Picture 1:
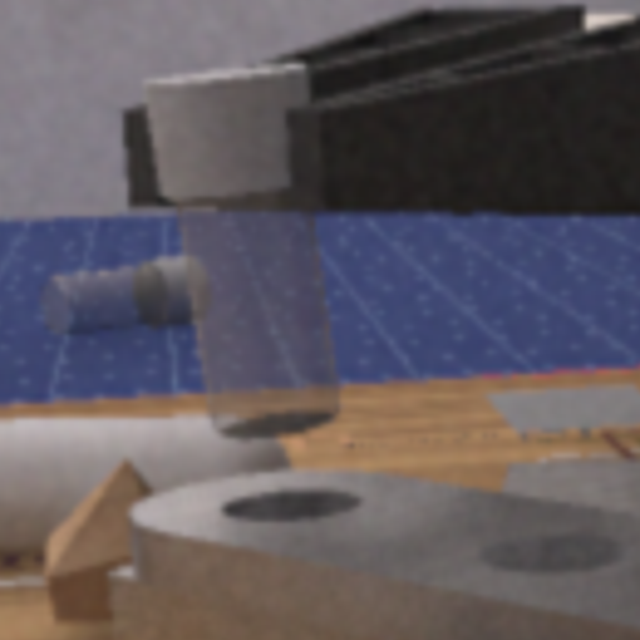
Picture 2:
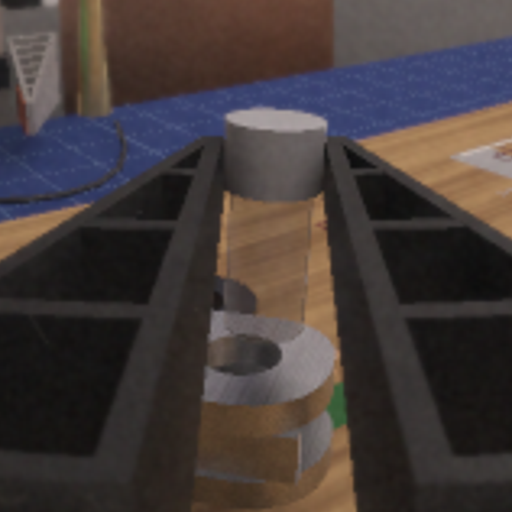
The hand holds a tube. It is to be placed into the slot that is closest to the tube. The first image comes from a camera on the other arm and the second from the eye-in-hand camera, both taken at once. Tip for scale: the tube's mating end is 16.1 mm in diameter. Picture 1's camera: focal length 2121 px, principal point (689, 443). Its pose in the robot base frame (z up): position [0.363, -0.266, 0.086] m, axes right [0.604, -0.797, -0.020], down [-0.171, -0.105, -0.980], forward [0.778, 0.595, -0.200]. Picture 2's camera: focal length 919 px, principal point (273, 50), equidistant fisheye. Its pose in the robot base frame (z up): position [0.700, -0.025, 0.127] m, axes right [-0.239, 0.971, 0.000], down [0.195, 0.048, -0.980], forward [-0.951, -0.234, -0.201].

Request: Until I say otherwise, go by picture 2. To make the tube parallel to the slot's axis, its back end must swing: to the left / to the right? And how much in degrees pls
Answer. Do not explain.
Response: left, 3°

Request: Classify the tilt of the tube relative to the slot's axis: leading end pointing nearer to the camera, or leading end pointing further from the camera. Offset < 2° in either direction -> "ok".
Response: nearer

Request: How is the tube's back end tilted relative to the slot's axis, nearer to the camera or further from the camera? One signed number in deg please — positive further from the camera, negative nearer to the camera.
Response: +4

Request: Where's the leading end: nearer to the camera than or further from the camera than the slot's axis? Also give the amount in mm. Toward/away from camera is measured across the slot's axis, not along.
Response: nearer, 5 mm

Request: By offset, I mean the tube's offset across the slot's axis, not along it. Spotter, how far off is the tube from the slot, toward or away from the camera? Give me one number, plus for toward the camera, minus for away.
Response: +5 mm
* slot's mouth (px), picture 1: (291, 505)
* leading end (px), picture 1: (277, 424)
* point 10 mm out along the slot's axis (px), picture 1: (286, 425)
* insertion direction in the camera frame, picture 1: [0.02, 0.98, 0.20]
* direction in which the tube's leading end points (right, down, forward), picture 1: [0.10, 0.97, 0.24]
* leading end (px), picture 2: (263, 329)
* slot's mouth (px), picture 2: (241, 354)
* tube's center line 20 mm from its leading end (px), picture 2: (269, 237)
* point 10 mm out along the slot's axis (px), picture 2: (240, 313)
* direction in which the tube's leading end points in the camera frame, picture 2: [-0.06, 0.99, 0.13]
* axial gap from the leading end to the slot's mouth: 9 mm
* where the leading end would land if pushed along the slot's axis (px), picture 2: (263, 366)
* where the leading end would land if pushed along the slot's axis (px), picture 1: (282, 493)

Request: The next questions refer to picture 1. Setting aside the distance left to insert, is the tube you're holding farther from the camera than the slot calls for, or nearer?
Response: Farther

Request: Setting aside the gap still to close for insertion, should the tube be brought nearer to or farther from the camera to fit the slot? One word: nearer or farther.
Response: nearer

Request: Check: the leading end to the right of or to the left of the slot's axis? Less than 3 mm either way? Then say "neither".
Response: neither
